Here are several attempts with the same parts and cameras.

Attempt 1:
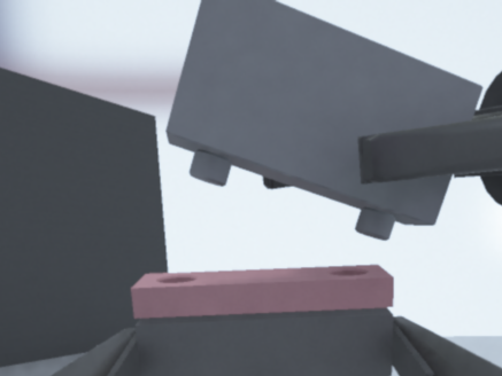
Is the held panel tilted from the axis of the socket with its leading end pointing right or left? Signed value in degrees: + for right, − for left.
-19.5
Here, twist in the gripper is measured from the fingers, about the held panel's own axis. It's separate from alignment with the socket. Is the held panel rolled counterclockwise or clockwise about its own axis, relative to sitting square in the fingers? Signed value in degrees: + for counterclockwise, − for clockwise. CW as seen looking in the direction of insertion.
-24.7

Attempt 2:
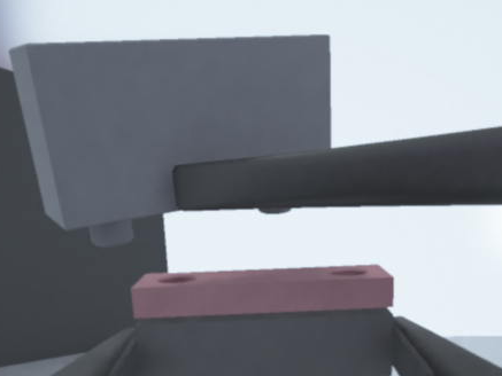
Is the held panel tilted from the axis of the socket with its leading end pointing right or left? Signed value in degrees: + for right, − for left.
1.6
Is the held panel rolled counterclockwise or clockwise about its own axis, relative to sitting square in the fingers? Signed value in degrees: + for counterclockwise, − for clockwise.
29.2

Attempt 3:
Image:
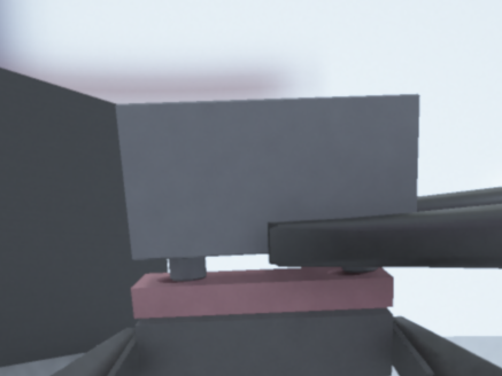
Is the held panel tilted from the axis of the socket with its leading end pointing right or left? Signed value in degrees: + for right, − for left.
0.1
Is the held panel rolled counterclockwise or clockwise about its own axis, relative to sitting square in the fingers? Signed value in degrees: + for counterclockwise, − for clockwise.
-5.1

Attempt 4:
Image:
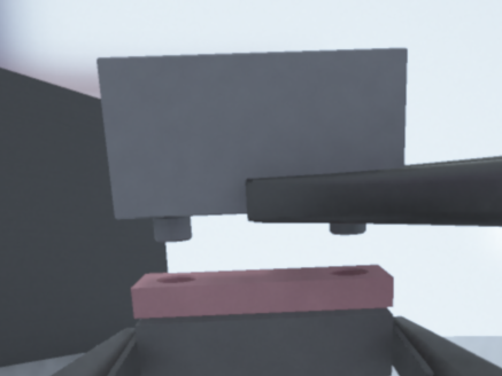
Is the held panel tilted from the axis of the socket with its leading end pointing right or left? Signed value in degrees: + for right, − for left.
0.0
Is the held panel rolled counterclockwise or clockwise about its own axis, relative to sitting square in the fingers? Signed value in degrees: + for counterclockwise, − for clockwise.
0.0

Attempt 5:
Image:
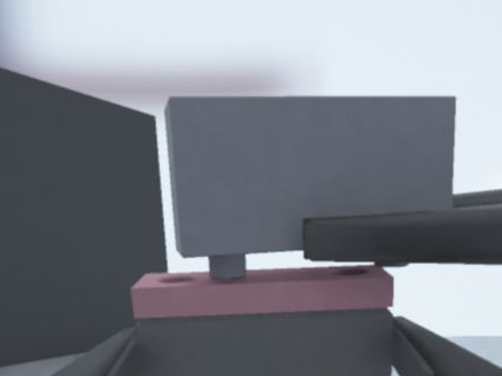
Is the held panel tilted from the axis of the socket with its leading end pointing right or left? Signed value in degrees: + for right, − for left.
0.2
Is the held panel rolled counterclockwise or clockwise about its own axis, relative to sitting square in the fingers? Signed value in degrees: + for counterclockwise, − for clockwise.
11.9

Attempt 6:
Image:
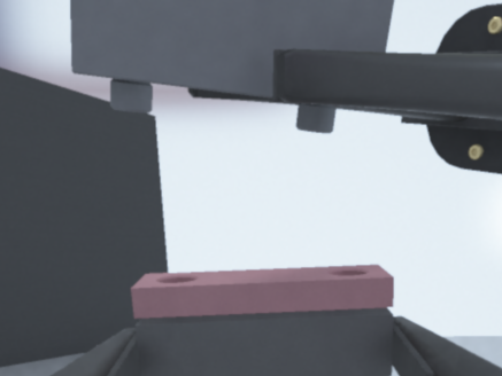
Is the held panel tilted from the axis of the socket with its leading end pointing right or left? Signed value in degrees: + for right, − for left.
-8.2
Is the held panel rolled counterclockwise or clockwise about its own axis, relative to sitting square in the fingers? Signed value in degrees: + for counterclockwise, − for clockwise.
-25.7

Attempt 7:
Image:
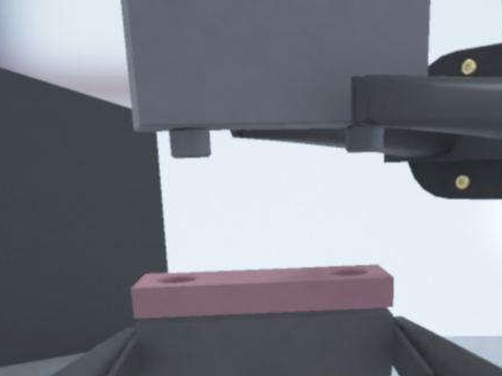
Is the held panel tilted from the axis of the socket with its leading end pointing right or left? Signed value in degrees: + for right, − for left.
0.0
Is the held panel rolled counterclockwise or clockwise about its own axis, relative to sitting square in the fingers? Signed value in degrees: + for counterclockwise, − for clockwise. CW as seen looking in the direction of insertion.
-29.1

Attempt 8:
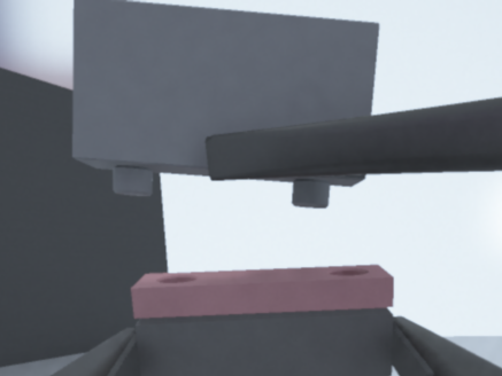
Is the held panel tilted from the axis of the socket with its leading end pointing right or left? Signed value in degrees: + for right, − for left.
-6.4
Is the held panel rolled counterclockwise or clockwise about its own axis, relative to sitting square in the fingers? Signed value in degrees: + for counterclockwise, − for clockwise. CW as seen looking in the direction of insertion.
-0.4
